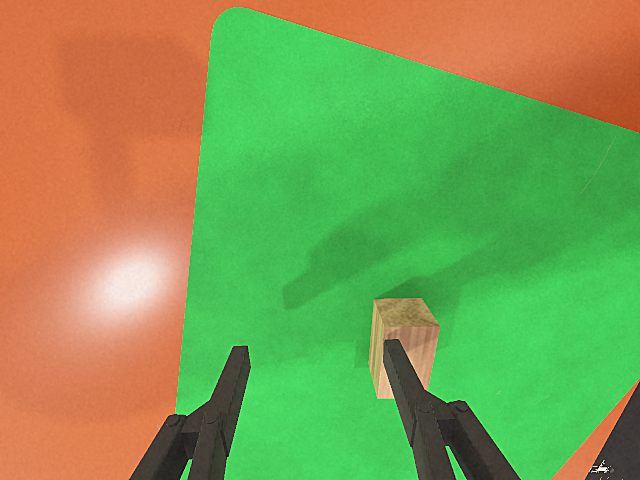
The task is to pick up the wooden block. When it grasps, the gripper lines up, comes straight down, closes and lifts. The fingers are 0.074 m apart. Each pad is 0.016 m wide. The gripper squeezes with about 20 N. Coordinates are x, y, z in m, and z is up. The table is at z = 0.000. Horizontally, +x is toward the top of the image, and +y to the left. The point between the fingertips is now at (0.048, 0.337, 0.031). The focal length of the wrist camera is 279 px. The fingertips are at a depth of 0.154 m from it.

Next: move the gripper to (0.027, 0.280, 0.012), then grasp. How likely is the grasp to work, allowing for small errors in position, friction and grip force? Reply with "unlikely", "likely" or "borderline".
likely
